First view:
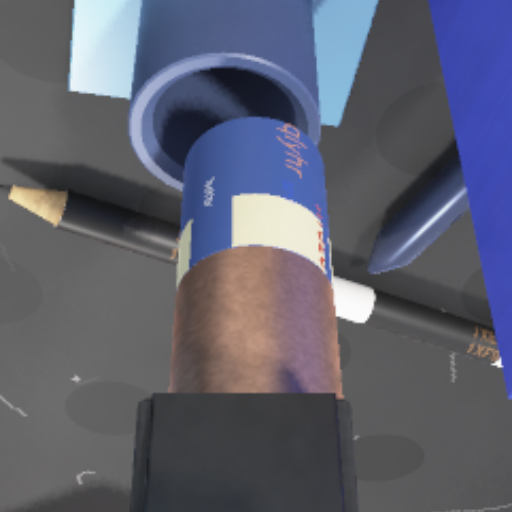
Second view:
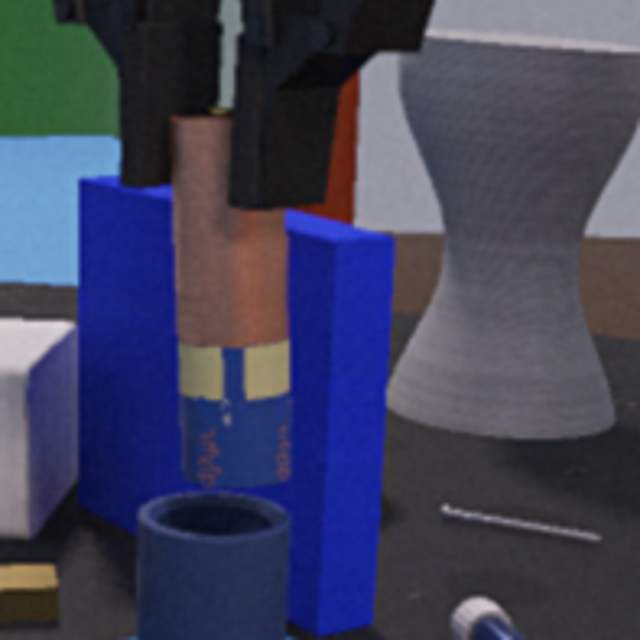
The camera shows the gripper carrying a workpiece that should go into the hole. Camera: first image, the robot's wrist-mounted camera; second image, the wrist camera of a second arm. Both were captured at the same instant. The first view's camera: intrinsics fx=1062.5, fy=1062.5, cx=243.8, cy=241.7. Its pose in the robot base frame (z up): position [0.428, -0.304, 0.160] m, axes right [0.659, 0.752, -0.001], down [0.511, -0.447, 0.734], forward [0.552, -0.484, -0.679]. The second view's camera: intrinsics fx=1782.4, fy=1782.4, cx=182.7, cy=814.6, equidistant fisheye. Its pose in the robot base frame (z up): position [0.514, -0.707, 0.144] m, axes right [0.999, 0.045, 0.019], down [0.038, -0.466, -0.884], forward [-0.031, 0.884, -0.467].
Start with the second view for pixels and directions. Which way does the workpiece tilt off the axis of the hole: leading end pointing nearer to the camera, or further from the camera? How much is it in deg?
Nearer, 3°
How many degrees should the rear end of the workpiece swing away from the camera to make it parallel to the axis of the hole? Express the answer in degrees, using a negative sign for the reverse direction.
-3
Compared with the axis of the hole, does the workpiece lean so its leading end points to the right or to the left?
Right
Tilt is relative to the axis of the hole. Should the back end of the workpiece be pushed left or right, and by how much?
Right, 3°
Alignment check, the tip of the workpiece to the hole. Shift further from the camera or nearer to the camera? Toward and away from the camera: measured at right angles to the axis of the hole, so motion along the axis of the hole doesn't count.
Nearer
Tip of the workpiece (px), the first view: (254, 171)
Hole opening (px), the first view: (224, 132)
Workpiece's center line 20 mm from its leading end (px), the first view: (254, 264)
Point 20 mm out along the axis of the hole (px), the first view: (222, 226)
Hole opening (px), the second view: (214, 514)
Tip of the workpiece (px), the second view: (237, 476)
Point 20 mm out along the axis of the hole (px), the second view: (217, 415)
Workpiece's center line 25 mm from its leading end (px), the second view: (233, 349)
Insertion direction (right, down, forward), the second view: [-0.02, 0.88, 0.47]
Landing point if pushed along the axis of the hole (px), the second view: (235, 511)
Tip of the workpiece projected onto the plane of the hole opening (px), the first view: (253, 139)
